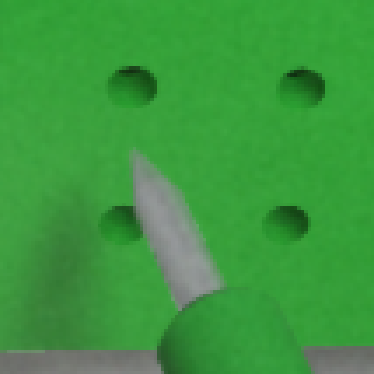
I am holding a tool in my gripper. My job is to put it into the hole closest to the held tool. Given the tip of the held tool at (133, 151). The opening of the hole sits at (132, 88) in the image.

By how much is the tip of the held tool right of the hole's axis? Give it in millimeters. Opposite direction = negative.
-0.4
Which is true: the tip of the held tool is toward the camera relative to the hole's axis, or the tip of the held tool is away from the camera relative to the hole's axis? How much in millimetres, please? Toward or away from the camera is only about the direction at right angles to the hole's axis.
0.4 mm toward
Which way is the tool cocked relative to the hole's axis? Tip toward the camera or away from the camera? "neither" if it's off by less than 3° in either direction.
Toward
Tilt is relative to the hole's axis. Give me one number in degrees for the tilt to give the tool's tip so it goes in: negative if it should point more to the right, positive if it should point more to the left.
-14°
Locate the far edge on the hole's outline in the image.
(134, 109)
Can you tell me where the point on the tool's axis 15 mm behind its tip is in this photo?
(187, 265)
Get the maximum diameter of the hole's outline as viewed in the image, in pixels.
51
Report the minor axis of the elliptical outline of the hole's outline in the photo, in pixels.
42
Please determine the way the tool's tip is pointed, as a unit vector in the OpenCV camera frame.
[-0.39, -0.65, 0.65]
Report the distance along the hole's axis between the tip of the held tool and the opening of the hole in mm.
11.4 mm
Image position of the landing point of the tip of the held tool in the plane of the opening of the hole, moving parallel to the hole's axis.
(127, 85)
